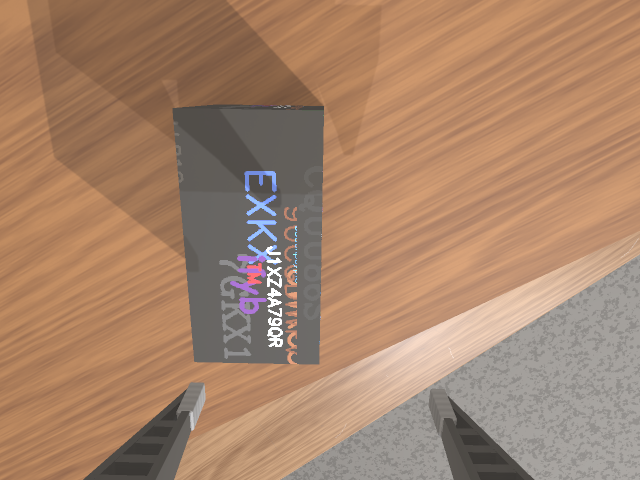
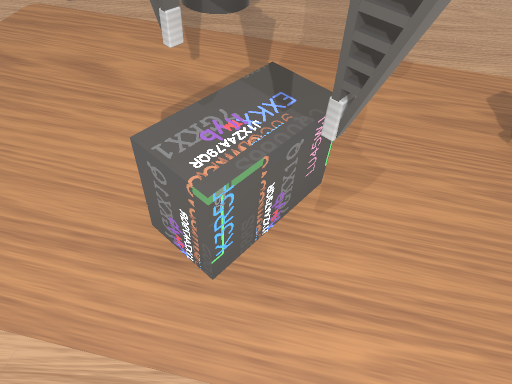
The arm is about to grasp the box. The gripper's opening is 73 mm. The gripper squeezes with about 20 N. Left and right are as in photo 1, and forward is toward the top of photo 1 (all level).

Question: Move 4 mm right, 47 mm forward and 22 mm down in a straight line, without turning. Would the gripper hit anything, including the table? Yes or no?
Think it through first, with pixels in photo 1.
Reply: Path of the gripper's tip: (317, 393) to (328, 236)
Height above the table: 118 mm to 96 mm
Nothing is in the way.
Answer: No
